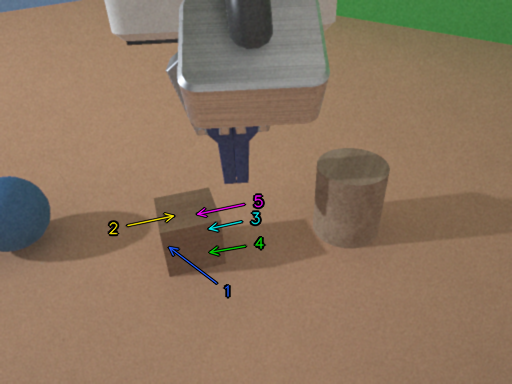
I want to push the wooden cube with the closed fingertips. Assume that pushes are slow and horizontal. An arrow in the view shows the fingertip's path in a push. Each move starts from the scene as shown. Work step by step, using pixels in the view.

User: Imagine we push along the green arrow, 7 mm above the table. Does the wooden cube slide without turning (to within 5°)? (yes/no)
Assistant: Center of mass: (189, 230)
Path: (245, 246) to (210, 252)
Looking along the push, its line passes 12 mm left of the center of mass.
Pushing on the left turns it clockwise.
Answer: no

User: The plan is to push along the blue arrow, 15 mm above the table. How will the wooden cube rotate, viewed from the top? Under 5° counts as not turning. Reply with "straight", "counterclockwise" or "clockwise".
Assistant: Center of mass: (189, 230)
Path: (216, 283) to (169, 247)
Looking along the push, its line passes 18 mm left of the center of mass.
Pushing on the left turns it clockwise.
Answer: clockwise
